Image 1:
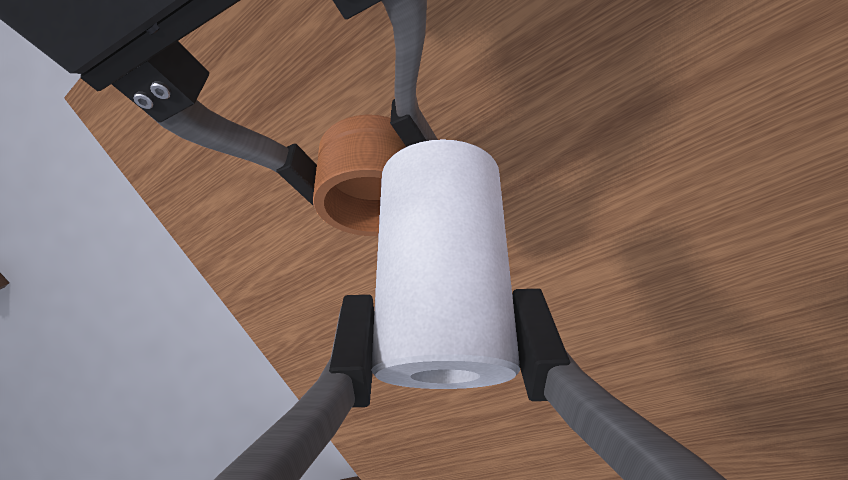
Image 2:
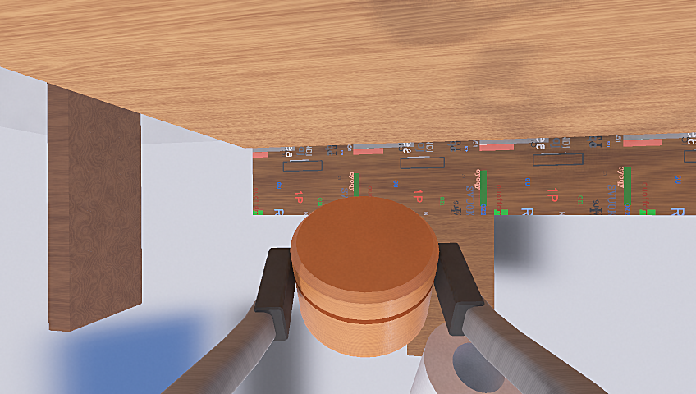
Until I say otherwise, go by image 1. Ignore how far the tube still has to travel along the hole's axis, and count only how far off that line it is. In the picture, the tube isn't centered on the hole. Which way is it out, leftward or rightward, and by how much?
Rightward, 23.3 mm

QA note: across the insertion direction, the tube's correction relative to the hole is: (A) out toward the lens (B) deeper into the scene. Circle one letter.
B

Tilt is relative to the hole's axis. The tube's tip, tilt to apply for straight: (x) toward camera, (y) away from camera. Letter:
y

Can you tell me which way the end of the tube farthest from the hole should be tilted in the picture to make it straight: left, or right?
Right

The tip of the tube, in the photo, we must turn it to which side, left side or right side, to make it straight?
left

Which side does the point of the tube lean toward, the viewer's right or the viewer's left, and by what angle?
The viewer's right, 2°
